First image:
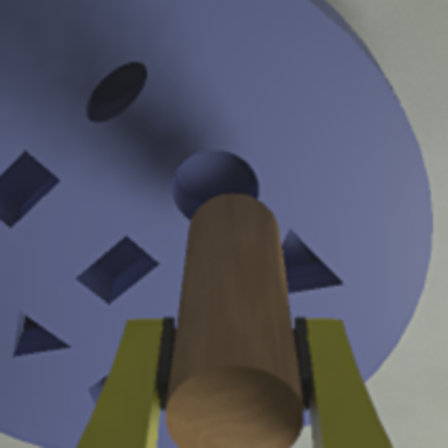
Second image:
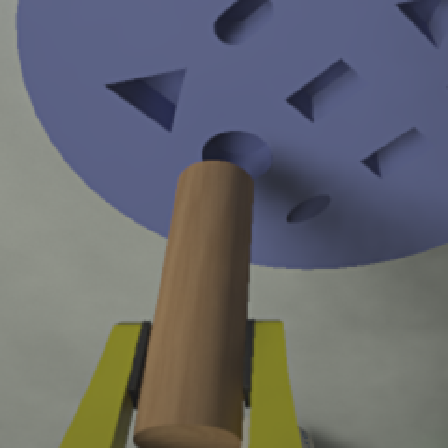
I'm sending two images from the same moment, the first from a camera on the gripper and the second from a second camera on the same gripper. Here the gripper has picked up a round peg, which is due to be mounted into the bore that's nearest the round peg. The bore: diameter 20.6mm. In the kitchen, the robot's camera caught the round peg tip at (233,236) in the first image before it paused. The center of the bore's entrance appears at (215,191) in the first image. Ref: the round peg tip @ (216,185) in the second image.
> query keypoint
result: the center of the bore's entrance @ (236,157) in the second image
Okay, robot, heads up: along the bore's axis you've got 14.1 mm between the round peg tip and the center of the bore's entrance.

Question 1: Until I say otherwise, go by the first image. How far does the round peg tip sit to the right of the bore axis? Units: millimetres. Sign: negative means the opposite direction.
4

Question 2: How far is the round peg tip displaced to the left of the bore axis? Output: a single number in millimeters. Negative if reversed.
-4

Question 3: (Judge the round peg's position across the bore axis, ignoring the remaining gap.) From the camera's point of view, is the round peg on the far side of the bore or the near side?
The far side

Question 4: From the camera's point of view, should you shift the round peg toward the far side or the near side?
The near side

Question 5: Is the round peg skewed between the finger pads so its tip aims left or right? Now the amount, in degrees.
0°

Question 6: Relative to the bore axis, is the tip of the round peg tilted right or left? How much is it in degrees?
0°

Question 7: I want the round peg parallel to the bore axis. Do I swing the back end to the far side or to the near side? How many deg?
Far side, 5°

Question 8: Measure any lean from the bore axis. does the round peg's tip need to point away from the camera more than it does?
no
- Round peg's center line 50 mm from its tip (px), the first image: (234,380)
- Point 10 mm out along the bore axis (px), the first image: (214,212)
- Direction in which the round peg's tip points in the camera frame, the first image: [0.00, -0.56, 0.83]
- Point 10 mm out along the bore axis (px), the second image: (234,182)
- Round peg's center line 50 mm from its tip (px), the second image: (193,389)
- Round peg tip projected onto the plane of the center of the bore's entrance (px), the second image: (221,148)
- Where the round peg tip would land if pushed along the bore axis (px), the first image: (233,204)
